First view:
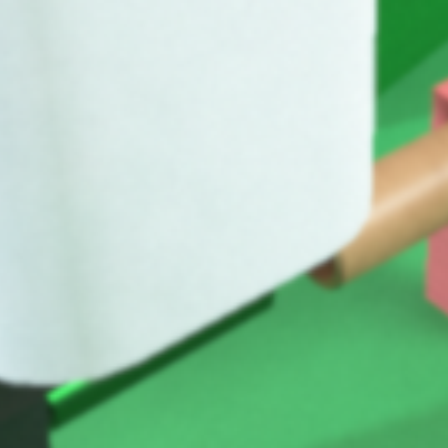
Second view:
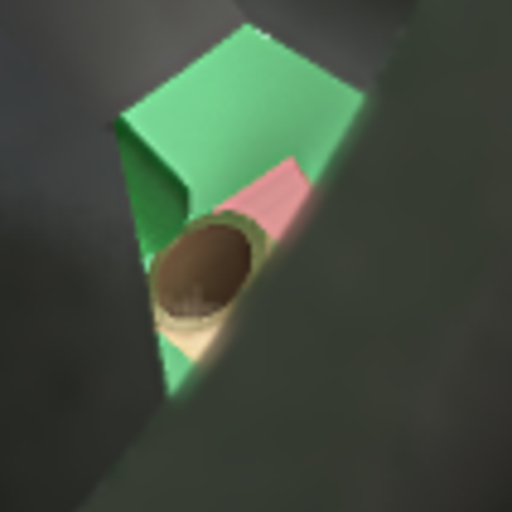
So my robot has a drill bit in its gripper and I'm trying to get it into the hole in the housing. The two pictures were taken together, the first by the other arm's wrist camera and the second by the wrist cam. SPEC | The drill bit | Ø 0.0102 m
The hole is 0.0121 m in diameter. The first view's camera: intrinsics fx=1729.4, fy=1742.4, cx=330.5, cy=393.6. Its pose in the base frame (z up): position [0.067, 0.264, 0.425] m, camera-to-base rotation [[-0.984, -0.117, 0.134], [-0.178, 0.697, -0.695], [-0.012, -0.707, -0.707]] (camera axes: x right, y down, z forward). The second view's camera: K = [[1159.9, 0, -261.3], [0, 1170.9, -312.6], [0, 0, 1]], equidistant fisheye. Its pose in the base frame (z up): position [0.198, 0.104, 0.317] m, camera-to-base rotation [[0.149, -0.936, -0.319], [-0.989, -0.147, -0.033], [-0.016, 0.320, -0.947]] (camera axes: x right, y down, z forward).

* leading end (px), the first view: (260, 280)
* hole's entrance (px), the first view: (312, 248)
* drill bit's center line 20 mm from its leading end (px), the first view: (164, 333)
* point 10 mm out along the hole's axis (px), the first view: (267, 274)
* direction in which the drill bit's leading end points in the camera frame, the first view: [0.76, -0.46, 0.45]
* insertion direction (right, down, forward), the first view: [0.76, -0.46, 0.45]
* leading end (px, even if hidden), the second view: (153, 220)
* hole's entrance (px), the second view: (203, 271)
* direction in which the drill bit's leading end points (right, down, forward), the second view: [0.67, 0.71, 0.23]
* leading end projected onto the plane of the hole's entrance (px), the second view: (202, 268)
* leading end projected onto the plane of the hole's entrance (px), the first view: (312, 251)
